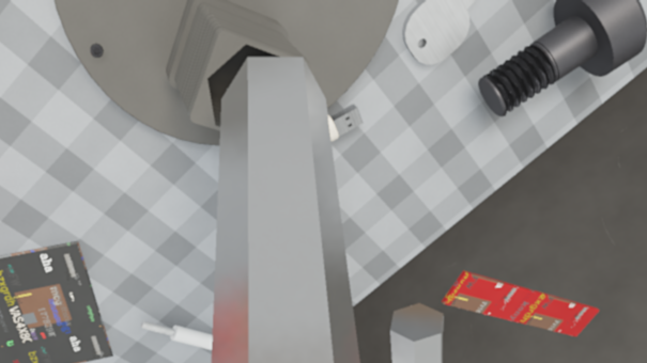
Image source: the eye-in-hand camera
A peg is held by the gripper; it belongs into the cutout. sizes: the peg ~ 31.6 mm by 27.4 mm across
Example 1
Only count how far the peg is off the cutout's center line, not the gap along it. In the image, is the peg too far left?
No

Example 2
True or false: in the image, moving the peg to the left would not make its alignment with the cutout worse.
True

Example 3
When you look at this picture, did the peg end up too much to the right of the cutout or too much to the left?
right

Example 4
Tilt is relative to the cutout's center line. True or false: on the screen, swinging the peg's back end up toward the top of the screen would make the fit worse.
False

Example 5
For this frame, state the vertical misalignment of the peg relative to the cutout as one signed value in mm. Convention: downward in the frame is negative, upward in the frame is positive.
+5.0 mm

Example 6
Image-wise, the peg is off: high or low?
High

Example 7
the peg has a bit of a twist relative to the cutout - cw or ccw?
ccw

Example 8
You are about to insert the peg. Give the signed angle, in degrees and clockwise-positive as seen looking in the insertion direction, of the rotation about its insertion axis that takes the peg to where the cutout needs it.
+24°

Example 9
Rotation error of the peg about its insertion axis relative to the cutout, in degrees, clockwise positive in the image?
-24

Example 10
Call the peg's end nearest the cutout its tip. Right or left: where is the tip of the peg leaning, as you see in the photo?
right

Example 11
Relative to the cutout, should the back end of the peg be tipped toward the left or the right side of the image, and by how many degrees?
Toward the right side, 13 degrees

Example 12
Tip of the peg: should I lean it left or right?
Left.
